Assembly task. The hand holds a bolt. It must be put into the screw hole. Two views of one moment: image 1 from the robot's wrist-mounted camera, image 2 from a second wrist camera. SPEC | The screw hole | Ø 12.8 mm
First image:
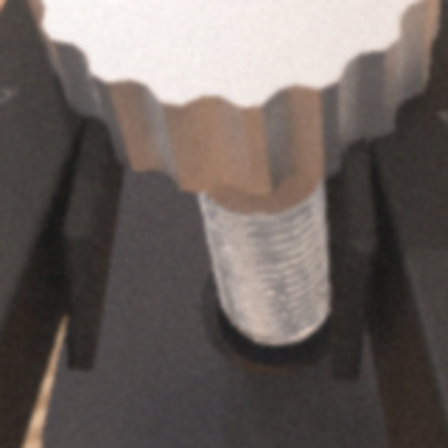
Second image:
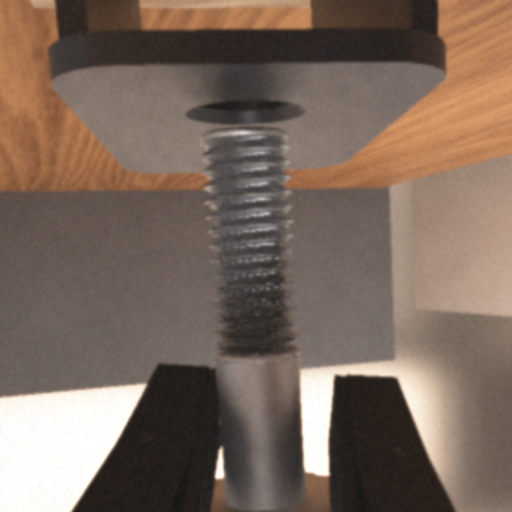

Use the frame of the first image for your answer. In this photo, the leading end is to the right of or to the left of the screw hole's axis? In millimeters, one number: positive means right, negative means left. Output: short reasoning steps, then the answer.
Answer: Leading end at x=277, y=292, screw hole at x=275, y=302
Gap along the axis ≈ 2.6 mm
Pushed straight in, it lands at x=278, y=302
Its miss has a component of 3.6 px right
Scale that way ≈ 9.37 px/mm
Offset = 3.6 / 9.37 = 0.4 mm
So: +0.4
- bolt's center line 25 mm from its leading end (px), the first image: x=263, y=180
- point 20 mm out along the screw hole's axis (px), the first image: x=264, y=218
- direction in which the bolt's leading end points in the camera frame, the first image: [0.03, 0.58, 0.81]
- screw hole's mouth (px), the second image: x=246, y=113
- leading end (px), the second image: x=244, y=134
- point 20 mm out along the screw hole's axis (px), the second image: x=255, y=266
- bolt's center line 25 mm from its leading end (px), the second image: x=255, y=322
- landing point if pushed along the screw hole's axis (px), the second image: x=243, y=113
